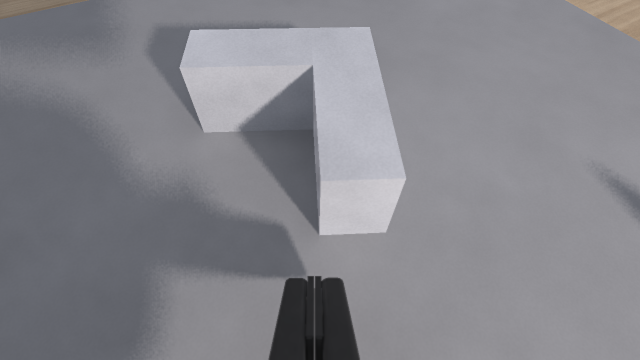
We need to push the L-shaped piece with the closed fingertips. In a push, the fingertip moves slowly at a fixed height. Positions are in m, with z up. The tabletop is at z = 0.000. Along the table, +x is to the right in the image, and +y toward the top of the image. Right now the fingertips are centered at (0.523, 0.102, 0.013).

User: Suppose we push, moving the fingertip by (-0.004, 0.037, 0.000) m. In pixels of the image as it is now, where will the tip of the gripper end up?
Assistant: (305, 186)

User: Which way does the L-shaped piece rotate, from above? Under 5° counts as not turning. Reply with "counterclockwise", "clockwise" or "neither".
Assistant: neither
